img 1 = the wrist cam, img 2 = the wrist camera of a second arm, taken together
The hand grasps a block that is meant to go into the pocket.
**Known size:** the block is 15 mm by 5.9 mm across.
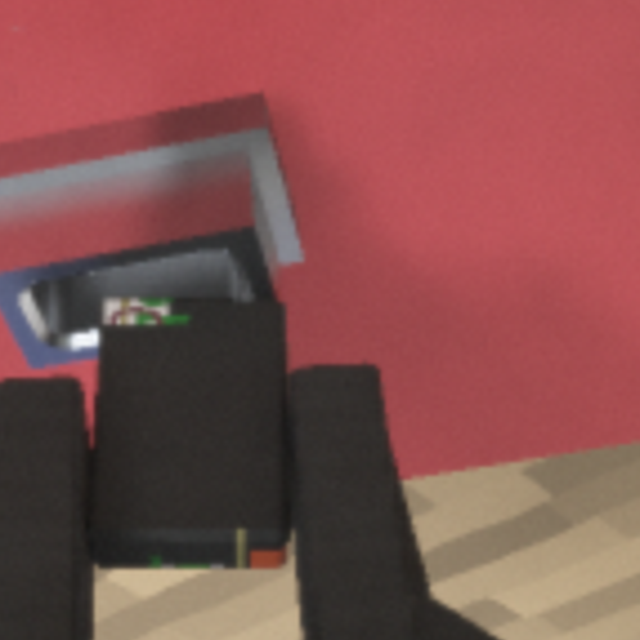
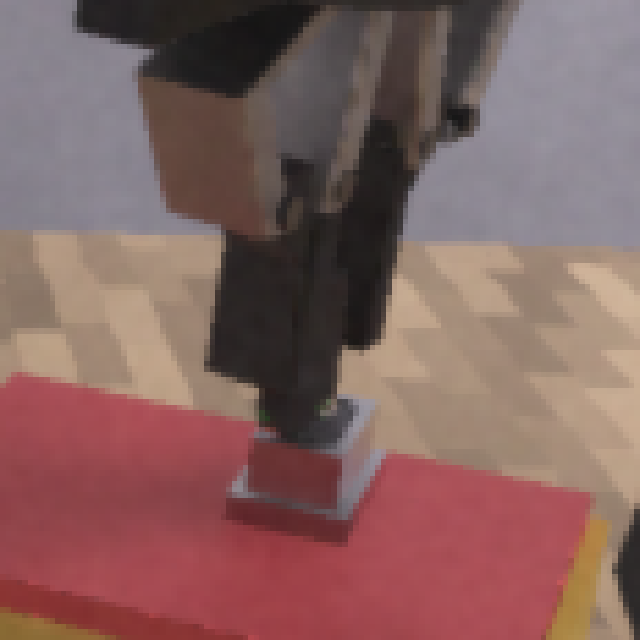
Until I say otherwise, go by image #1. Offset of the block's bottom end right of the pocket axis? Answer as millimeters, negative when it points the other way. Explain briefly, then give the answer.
Leading end at (194, 314), pocket at (137, 301)
Gap along the axis ≈ 0.7 mm
Pushed straight in, it lands at (194, 307)
Its miss has a component of 56.7 px right
Scale that way ≈ 12.25 px/mm
Offset = 56.7 / 12.25 = 4.6 mm
Answer: +4.6
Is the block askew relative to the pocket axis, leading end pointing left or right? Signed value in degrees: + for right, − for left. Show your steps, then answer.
Leading end at (194, 314)
20 mm back along its center line: (188, 533)
If it were straight, that would be at (206, 524)
The difference has a component of 18.5 px left
At about 13.51 px/mm, that's 18.5 / 13.51 = 1.4 mm
Its back end leans asin(1.4 / 20) = 4° that way, so its leading end points right
Answer: +4
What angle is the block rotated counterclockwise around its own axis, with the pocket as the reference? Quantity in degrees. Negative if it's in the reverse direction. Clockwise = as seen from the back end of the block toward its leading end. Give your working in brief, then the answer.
Across its leading end, its midline runs from (111, 314) to (278, 315)
Matched to the pocket, that would run from (114, 323) to (276, 305)
So it's rolled about 12° clockwise
Answer: -12
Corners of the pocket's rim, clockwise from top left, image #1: (24, 290), (227, 253), (247, 311), (52, 346)
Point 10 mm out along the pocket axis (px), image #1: (140, 400)
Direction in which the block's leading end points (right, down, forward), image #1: [0.01, -0.81, 0.58]
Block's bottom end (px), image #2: (295, 421)
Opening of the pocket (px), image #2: (316, 418)
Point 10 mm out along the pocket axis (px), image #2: (325, 354)
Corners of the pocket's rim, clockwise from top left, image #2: (305, 393), (356, 404), (329, 445), (275, 434)
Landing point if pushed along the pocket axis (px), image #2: (294, 426)
